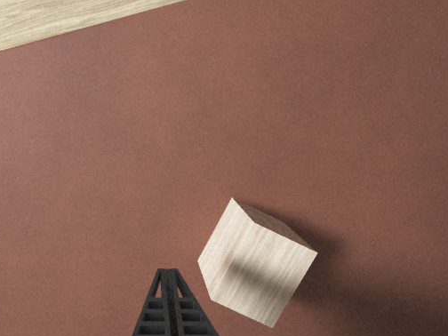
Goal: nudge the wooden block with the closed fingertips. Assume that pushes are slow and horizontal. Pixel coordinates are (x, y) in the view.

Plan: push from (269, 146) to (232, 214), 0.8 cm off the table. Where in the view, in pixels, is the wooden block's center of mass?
(250, 257)

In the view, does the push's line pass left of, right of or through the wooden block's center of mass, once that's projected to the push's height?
Left of it

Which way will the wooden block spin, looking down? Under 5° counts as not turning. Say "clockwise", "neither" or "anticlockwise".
anticlockwise
